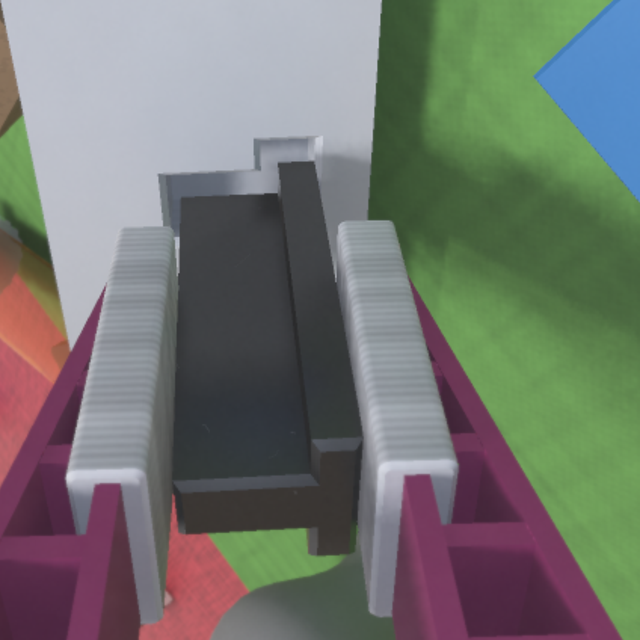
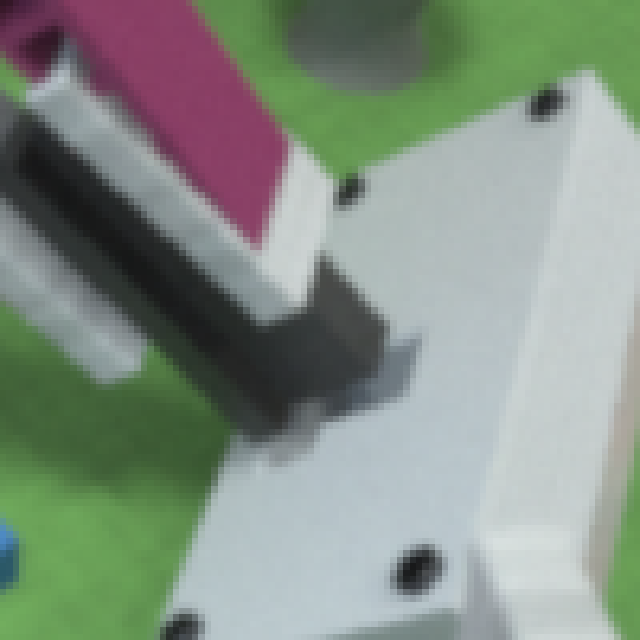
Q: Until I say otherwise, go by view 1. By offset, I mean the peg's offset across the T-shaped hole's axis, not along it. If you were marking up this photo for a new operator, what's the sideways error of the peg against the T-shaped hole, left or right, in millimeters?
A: Right, 1 mm
